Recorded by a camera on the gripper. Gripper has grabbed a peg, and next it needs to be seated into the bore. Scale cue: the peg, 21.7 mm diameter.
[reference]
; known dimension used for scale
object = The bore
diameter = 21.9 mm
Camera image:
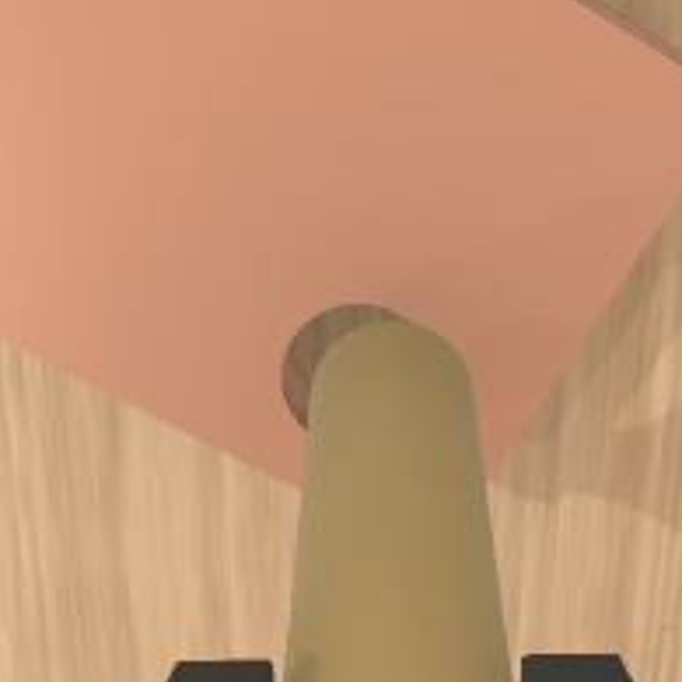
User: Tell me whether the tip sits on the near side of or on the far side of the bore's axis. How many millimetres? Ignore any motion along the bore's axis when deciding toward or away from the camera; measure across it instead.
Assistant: 1.5 mm to the near side
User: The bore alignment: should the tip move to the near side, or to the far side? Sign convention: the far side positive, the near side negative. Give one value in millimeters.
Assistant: 1.5
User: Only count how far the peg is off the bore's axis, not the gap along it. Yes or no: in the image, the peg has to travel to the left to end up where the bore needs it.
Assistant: Yes
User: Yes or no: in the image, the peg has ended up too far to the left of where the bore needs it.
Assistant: No
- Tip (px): [391, 398]
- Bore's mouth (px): [359, 378]
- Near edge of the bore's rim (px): [359, 303]
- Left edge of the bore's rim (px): [281, 378]
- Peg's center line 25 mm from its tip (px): [393, 479]
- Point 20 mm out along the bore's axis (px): [357, 437]
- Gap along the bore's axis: 10.7 mm
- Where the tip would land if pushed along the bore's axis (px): [391, 368]
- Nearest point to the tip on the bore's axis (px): [358, 409]
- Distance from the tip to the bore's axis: 4.7 mm
